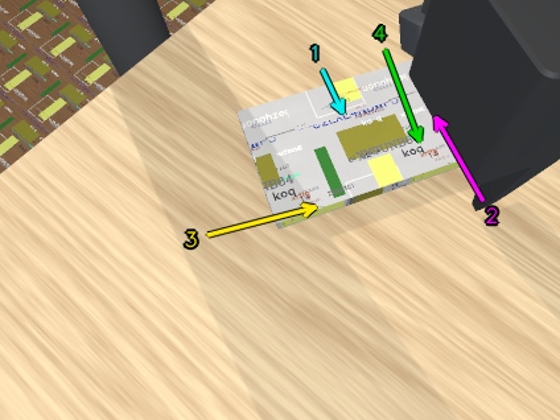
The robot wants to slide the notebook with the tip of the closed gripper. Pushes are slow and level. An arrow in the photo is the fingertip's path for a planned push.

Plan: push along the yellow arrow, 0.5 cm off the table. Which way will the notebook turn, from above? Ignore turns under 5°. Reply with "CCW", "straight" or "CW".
CCW
